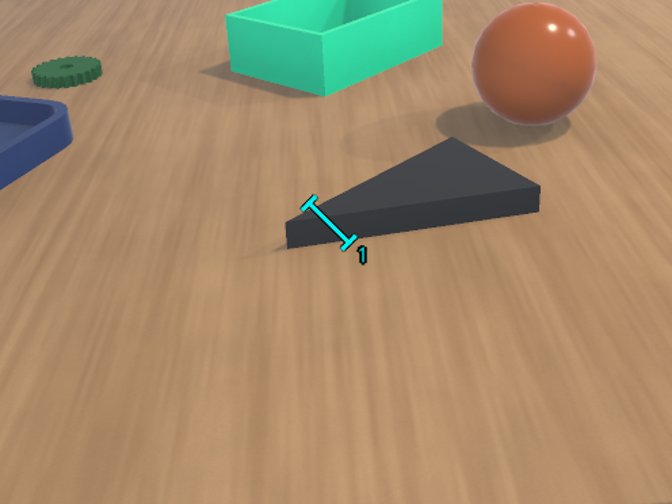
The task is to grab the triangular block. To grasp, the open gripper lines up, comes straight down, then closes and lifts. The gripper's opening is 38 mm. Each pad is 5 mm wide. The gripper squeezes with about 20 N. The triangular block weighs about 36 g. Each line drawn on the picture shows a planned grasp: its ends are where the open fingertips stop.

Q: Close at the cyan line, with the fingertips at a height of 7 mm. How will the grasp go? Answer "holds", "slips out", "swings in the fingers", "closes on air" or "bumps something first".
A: holds
